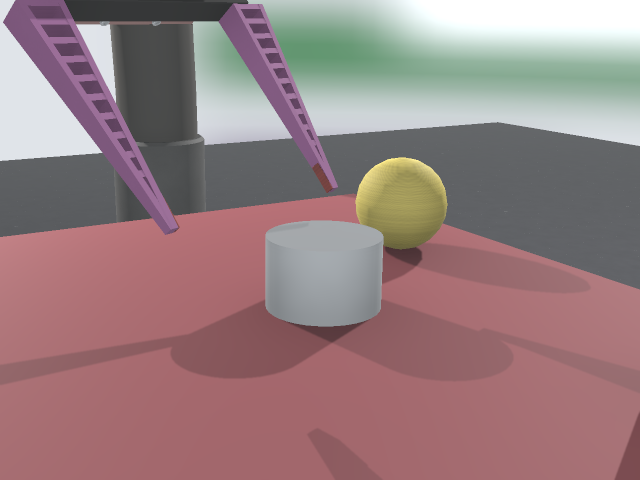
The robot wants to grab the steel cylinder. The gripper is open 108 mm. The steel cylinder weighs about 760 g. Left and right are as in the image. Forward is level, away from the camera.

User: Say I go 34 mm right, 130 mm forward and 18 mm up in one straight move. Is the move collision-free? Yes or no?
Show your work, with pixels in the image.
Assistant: Path of the gripper's tip: (261, 208) to (329, 132)
Height above the table: 51 mm to 69 mm
Nothing is in the way.
Answer: Yes
